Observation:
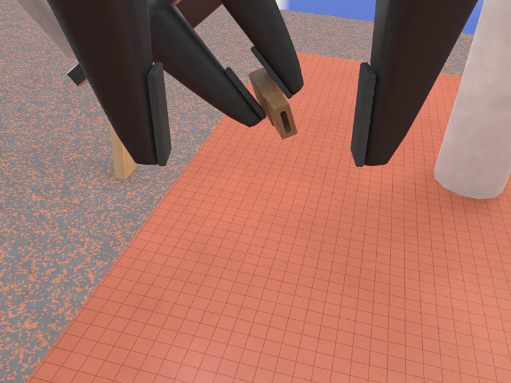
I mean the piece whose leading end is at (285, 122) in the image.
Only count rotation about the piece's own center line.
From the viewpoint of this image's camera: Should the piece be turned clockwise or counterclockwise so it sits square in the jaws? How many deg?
19° counterclockwise

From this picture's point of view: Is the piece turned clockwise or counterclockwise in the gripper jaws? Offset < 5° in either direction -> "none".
clockwise

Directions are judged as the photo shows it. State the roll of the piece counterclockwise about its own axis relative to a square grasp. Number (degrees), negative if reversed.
-19

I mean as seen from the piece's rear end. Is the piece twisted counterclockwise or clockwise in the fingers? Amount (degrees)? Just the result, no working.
19° counterclockwise
